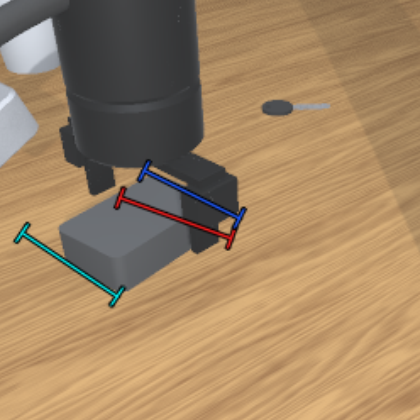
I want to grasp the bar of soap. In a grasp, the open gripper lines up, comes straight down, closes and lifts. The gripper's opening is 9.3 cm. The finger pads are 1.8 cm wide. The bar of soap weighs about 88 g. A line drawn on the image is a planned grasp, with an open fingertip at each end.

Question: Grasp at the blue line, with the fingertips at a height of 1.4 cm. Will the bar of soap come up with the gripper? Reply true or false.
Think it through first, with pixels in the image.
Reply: Open fingertips: (144, 170) and (239, 218)
Way in: clear.
The fingers overlap it by 1.1 cm from their tips.
They only catch its edge, so the first finger pushes it aside.
Answer: false
